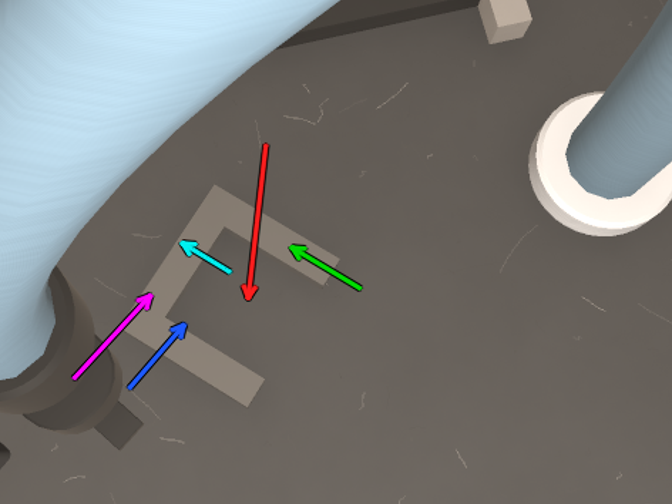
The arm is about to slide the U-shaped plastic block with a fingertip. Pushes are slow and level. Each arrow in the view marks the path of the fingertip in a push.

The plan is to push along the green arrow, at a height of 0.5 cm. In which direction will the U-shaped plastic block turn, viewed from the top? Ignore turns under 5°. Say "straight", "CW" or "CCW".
CCW

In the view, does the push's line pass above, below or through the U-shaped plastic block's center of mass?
Above it

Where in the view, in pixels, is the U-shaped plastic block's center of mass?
(217, 287)

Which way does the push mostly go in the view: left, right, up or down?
left

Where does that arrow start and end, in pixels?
From (359, 288) to (292, 247)
